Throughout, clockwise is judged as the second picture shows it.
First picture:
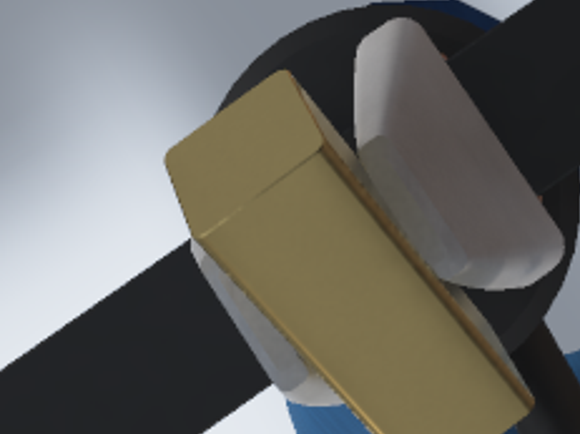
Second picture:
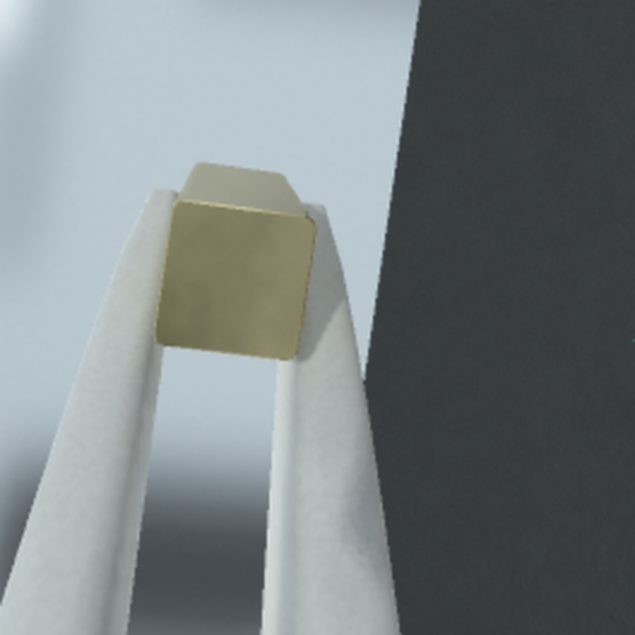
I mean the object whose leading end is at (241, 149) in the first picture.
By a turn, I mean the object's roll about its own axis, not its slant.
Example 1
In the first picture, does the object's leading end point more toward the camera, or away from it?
toward
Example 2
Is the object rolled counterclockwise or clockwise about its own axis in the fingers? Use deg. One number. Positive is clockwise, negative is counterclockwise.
2.4
